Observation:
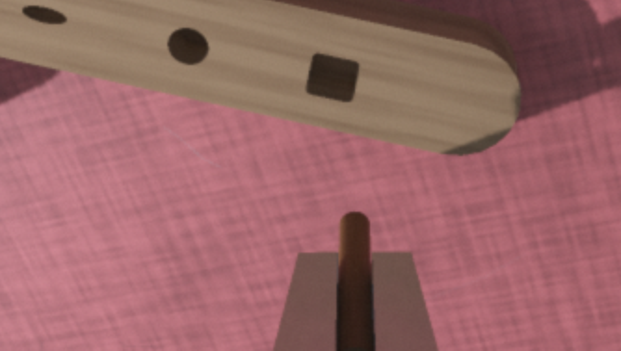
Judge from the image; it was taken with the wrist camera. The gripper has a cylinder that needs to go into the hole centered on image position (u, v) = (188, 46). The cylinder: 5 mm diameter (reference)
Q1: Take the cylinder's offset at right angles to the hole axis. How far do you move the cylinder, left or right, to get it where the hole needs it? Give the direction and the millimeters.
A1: 34.7 mm left
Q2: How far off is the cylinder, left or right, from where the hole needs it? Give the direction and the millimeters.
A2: 34.7 mm right
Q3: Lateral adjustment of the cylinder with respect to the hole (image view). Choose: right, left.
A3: Left
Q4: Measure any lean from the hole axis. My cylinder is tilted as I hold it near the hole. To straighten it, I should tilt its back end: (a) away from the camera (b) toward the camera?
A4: a
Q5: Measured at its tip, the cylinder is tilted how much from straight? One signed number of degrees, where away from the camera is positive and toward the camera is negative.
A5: +7°
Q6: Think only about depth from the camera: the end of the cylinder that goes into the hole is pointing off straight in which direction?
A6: Away from the camera
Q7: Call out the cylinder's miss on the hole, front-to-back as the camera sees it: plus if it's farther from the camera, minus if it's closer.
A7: +18.7 mm
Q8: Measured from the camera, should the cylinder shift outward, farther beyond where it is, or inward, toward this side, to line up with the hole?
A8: Inward
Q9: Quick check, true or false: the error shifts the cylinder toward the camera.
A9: False
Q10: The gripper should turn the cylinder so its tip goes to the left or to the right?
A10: So the tip goes to the right.
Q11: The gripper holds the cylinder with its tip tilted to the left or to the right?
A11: The tip is tilted to the left.
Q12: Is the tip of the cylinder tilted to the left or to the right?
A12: The tip is tilted to the left.
